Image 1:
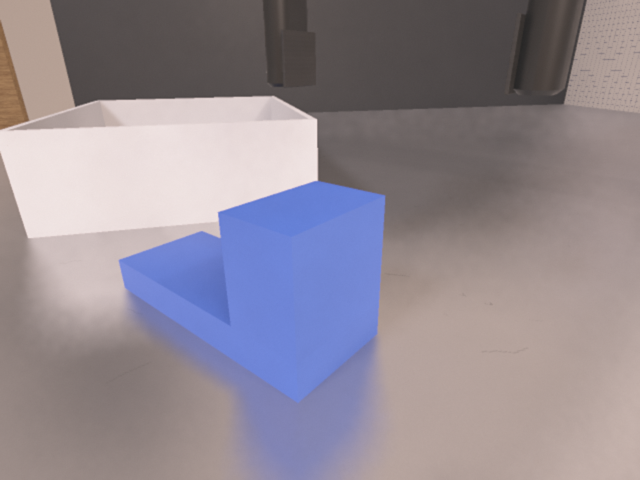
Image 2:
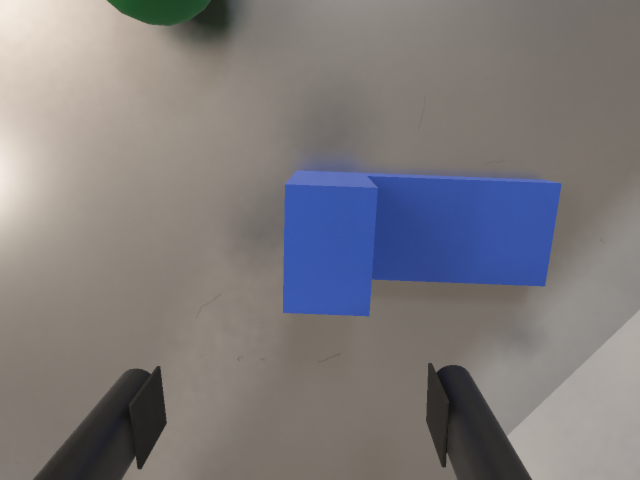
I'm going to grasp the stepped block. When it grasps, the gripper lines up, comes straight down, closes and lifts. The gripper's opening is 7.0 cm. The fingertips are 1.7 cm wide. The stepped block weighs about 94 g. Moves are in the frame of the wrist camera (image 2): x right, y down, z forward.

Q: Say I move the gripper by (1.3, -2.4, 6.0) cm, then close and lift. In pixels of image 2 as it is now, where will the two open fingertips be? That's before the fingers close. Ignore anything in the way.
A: (247, 283) and (422, 281)

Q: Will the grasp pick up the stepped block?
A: Yes

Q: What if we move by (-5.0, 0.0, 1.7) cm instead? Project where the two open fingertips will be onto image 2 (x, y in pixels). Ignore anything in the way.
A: (21, 375) and (249, 373)

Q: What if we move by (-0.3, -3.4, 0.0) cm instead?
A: (153, 268) and (416, 264)

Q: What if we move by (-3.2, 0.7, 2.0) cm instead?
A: (85, 396) and (309, 394)
